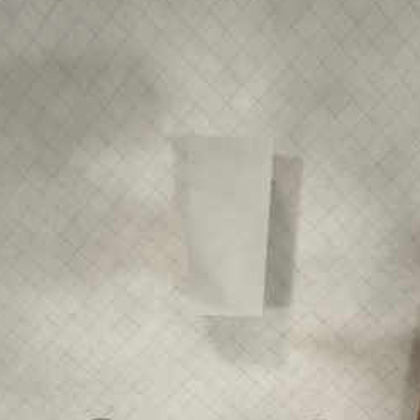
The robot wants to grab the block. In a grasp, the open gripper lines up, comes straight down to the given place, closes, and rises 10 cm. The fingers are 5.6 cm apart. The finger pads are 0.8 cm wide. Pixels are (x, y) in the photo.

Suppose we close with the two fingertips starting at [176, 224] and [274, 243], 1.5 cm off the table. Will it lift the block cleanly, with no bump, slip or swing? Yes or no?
Yes
